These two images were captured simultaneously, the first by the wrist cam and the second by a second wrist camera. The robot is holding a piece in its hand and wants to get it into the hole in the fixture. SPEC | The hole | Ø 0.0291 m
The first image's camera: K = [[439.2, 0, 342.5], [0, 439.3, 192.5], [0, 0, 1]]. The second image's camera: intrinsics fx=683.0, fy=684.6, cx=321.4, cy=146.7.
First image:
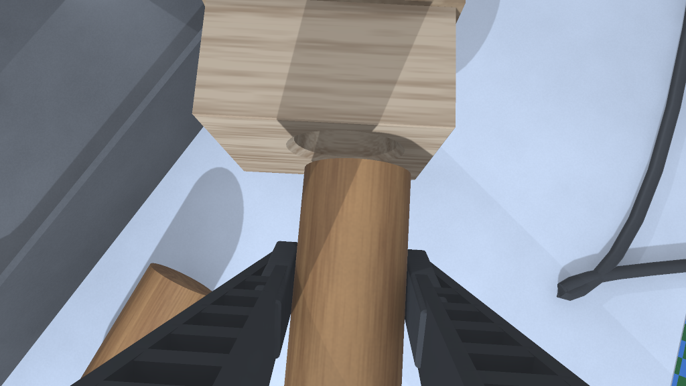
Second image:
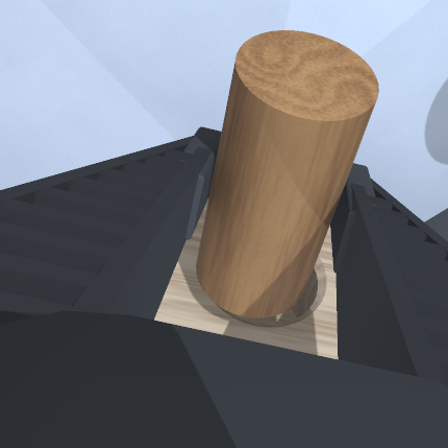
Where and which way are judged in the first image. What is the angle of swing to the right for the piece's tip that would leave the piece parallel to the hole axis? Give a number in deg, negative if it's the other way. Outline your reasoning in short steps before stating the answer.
Tip at (357, 173)
50 mm back along its center line: (343, 373)
If it were straight, that would be at (348, 373)
The difference has a component of 4.7 px to the left
At about 4.14 px/mm, that's 4.7 / 4.14 = 1.1 mm
Its tail end leans asin(1.1 / 50) = 1° that way, so its tip points to the right
So: -1
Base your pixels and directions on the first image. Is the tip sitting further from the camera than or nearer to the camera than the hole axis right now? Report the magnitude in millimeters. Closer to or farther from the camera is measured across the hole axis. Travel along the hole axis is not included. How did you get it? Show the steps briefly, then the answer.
The first image: tip at (357, 173), hole at (345, 149)
The second image: tip at (252, 269), hole at (265, 272)
Let g be the gap along the axis, d the offset away from the first image's camera, and s the offset to the right in the first image
s ≈ 3.6 mm
In the first image it looks 5.9 mm out along the axis: 0.96 g + 0.28 d = 5.9
In the second image it looks 0.1 mm out along the axis: 0.63 g + 0.78 d - 0.05 s = 0.1
Solving: g = 7.9 mm, d = -6.0 mm
So: Nearer, 6.0 mm
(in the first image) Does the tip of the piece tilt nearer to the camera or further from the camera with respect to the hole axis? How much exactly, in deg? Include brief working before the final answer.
If it were straight, the piece would be seen about 76° from end-on
It's seen about 76° from end-on
Its tail end leans 76 - 76 = 0°
So: 0°
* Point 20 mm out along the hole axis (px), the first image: (341, 220)
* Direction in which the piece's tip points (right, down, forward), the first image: [0.07, -0.98, 0.20]
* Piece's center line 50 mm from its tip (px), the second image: (296, 116)
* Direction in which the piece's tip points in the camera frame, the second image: [-0.24, 0.73, 0.64]
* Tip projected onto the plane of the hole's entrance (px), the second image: (248, 289)
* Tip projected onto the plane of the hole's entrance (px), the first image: (358, 143)
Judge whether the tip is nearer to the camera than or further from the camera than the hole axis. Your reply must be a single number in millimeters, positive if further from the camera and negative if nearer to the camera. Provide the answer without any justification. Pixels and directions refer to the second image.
-6.4
